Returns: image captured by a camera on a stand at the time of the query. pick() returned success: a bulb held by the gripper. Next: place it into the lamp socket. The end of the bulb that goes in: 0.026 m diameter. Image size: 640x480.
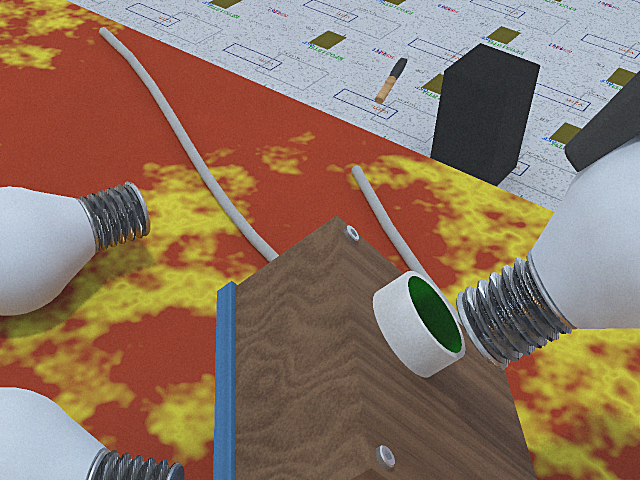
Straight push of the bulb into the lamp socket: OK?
Not yet. Move the bulb 10.9 mm toward the top of the picture and 3.6 mm further from the camera. Then guide it straight in.

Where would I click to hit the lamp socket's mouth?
(435, 313)

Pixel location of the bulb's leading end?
(479, 330)

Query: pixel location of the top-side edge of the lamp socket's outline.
(411, 276)

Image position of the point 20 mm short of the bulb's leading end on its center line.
(538, 297)

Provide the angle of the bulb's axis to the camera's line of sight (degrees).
72 degrees

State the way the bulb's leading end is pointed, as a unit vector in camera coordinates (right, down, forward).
[-0.77, 0.50, 0.40]

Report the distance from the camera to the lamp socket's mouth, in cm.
28.1 cm

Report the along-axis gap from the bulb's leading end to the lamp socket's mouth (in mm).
10.0 mm

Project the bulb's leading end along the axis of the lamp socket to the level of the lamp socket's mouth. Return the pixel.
(451, 347)
